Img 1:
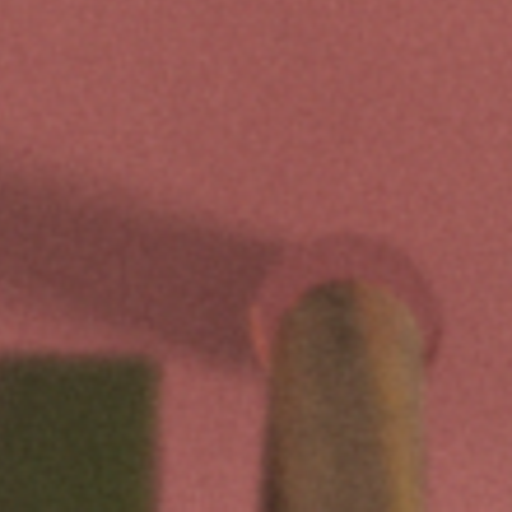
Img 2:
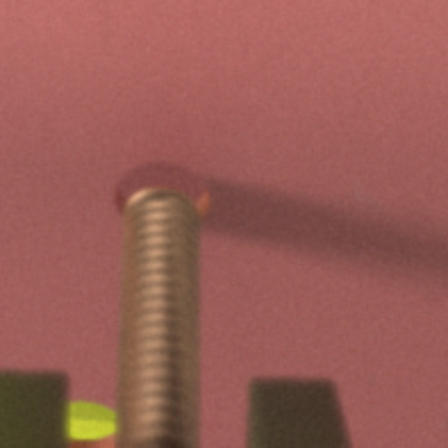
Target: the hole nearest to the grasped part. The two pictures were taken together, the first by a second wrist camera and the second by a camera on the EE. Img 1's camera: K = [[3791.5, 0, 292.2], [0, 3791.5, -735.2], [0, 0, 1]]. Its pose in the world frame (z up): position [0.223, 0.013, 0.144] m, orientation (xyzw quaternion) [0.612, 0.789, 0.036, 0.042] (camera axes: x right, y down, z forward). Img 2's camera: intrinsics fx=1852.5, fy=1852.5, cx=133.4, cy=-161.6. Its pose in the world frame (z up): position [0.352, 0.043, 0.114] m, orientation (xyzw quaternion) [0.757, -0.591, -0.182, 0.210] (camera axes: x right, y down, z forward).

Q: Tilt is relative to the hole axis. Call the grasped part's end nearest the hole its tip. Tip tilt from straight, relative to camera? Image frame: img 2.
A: 2° toward the camera.
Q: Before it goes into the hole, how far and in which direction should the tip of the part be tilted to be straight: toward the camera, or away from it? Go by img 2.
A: 2° away from the camera
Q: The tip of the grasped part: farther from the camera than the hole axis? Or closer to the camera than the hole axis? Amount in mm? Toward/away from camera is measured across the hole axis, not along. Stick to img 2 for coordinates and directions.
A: 0 mm
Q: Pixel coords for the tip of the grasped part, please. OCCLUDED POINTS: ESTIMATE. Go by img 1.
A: (346, 349)
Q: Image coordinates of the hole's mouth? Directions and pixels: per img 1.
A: (347, 323)
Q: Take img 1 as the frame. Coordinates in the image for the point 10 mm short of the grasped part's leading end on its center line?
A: (343, 465)
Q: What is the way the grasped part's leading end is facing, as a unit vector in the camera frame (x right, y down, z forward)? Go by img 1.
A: [0.02, -0.06, 1.00]
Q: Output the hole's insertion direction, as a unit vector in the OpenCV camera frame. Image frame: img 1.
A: [0.02, -0.11, 0.99]
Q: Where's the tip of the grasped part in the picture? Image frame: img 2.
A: (161, 210)
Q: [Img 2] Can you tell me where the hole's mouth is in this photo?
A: (162, 198)
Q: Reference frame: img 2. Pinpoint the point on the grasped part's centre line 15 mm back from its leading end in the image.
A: (158, 400)
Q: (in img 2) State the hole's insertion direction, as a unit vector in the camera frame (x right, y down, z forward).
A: [0.03, -0.53, 0.85]
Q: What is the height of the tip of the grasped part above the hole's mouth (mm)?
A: 1 mm
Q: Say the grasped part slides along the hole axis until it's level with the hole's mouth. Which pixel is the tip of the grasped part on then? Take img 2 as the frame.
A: (162, 195)
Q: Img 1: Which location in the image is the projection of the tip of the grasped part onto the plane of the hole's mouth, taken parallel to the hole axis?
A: (347, 331)
